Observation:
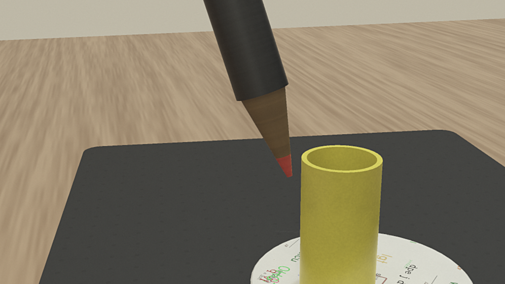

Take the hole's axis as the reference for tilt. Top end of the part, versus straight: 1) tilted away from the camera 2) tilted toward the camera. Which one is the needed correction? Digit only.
2
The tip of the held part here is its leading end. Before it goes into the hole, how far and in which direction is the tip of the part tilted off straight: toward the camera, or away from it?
5.4° toward the camera
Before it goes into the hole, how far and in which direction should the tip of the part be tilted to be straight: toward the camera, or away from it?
5.4° away from the camera
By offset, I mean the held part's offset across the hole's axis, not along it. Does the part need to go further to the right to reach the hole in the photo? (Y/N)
Y
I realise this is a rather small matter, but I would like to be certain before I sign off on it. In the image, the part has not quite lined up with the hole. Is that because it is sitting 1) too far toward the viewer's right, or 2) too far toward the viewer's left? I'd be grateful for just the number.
2
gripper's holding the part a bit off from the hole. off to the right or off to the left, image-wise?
to the left
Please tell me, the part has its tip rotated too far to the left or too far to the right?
Too far to the right.
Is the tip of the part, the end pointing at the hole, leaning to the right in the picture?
Yes
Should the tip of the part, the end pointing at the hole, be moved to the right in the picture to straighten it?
No
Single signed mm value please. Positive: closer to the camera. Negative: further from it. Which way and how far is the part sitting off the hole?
25.5
